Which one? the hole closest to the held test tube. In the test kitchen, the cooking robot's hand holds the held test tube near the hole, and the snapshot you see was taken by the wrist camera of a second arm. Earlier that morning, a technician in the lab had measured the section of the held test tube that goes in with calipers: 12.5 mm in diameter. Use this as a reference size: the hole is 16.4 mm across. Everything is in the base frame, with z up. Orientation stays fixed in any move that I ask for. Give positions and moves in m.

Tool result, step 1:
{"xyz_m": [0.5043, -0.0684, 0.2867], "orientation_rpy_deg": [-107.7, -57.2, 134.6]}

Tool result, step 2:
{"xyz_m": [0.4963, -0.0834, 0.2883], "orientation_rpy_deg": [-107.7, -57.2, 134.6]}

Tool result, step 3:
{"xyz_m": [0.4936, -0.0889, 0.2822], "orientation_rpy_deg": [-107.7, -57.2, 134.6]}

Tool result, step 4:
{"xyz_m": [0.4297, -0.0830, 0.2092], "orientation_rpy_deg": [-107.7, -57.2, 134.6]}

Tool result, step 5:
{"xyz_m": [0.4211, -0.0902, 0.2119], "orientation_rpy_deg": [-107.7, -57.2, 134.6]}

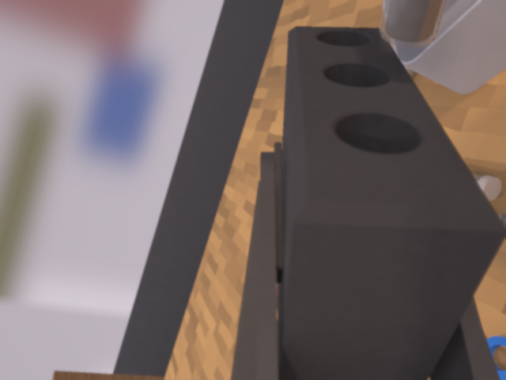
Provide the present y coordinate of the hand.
-0.0902 m

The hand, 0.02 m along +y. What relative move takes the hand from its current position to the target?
[0.0000, 0.0200, 0.0000]

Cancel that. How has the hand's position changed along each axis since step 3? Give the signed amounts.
[-0.0725, -0.0013, -0.0703]
